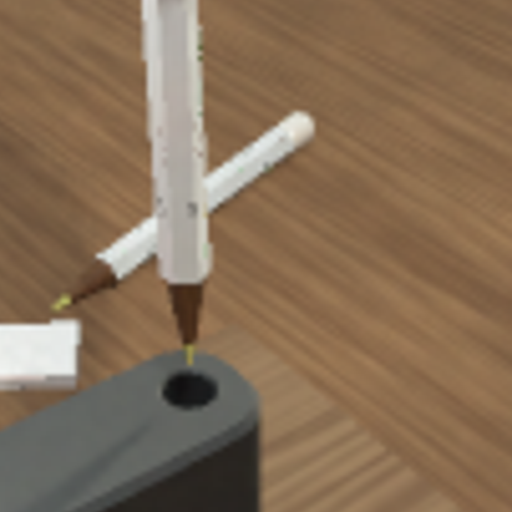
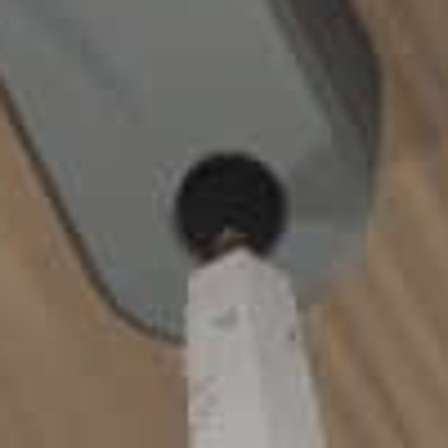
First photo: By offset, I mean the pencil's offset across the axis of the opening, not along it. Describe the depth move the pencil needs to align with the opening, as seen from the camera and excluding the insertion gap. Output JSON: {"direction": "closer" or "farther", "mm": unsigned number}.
{"direction": "closer", "mm": 0.7}
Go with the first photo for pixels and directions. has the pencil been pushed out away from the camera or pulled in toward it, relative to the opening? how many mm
pushed out away from the camera, 0.7 mm
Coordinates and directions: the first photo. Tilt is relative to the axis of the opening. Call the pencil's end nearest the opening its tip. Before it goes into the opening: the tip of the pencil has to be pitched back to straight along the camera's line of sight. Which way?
Away from the lens
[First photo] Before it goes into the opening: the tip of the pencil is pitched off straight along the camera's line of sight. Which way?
Toward the lens
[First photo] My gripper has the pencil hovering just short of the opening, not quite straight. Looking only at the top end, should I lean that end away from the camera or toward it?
Toward the camera.
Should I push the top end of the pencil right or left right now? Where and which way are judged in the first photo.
Right
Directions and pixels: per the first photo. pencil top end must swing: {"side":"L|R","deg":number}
{"side":"R","deg":2}
